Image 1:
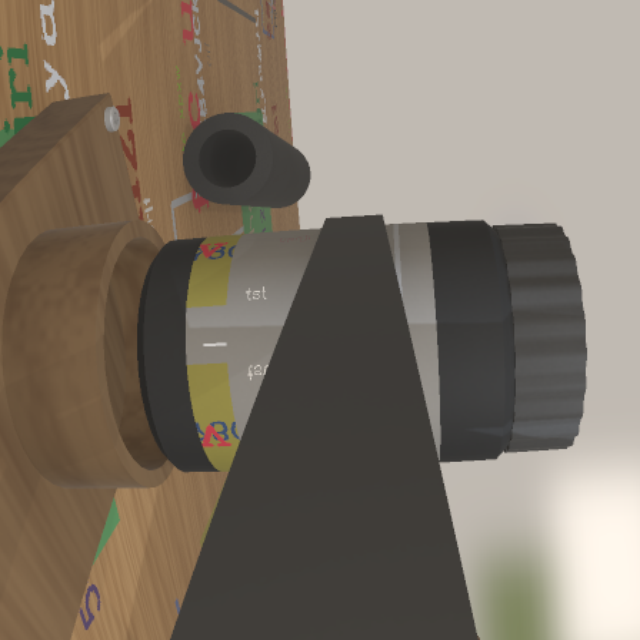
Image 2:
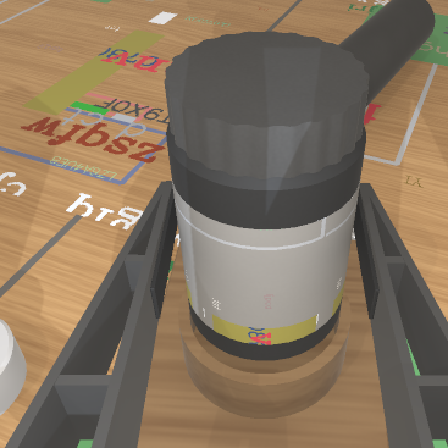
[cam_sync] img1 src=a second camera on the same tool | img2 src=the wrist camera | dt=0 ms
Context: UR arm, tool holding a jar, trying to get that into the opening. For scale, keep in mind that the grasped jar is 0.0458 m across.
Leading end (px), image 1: (174,356)
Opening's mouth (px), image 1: (149,353)
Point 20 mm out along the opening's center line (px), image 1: (245,348)
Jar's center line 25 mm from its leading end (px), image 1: (298,349)
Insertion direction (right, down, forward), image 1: [-1.00, 0.05, 0.03]
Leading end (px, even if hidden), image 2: (265,299)
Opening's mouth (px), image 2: (265,307)
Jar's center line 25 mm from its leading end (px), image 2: (265,240)
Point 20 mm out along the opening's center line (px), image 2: (265,263)
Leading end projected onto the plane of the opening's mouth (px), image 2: (265,310)
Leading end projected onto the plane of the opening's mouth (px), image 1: (148,357)
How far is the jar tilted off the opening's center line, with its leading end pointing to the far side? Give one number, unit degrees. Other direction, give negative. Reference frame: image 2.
0
